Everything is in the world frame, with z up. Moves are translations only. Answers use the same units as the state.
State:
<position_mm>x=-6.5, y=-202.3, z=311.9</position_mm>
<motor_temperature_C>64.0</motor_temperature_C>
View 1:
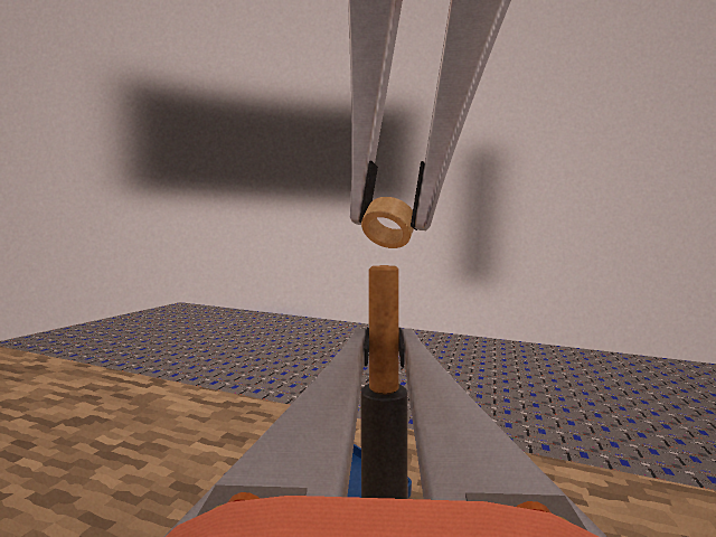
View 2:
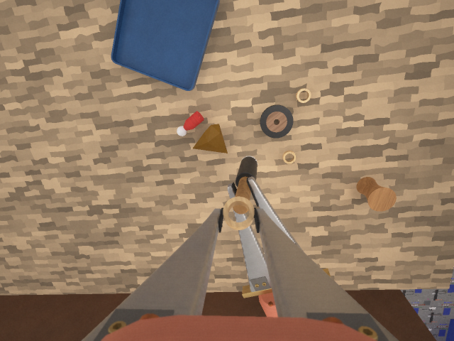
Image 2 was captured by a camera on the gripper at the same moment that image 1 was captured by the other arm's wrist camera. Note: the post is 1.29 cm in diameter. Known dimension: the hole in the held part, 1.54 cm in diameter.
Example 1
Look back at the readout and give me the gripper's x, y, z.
x=-6.5, y=-202.3, z=311.9
